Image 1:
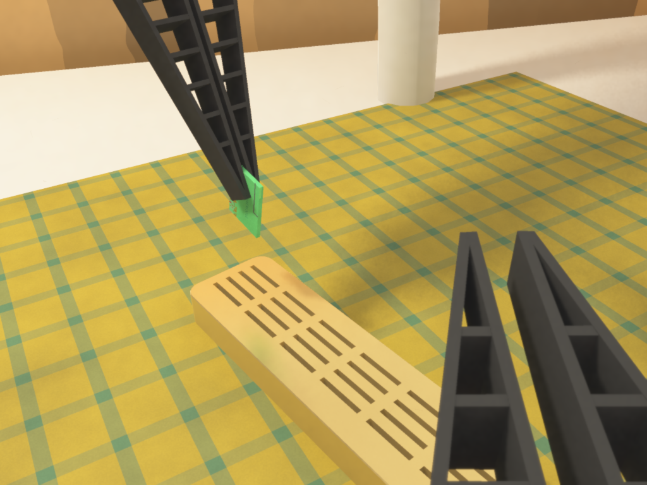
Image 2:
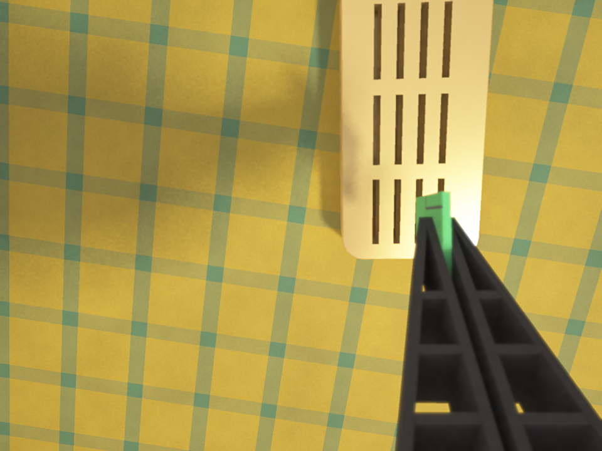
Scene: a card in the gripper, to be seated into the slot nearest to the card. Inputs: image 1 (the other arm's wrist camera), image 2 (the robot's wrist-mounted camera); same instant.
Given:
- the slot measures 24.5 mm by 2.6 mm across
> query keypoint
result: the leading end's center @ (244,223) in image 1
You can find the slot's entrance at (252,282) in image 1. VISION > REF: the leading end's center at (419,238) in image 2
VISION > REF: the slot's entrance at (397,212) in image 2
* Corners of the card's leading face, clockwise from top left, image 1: (229,210), (232,208), (260,237), (256,238)
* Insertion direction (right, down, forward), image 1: [0.02, 0.83, 0.56]
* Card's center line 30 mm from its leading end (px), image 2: (444,242)
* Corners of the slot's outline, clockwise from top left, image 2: (394,179), (401,179), (400,243), (393,244)
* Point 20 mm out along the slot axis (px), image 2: (406,224)
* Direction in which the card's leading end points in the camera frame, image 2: [0.04, -0.01, 1.00]
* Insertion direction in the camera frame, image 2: [0.04, -0.24, 0.97]
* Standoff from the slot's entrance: 3.73 cm
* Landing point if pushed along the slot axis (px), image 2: (400,211)
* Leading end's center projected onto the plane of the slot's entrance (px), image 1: (250,283)
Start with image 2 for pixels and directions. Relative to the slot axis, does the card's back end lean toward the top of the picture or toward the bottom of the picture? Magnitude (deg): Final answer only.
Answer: Up, 13.1°
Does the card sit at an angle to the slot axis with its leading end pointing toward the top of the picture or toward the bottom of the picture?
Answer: Down
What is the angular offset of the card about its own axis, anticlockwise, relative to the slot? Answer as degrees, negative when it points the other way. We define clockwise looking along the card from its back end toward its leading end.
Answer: -0.1
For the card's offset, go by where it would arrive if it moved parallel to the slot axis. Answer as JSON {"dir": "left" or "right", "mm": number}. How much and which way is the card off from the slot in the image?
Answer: {"dir": "right", "mm": 1.2}
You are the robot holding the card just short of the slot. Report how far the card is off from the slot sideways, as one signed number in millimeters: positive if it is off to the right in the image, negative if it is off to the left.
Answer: +1.2 mm
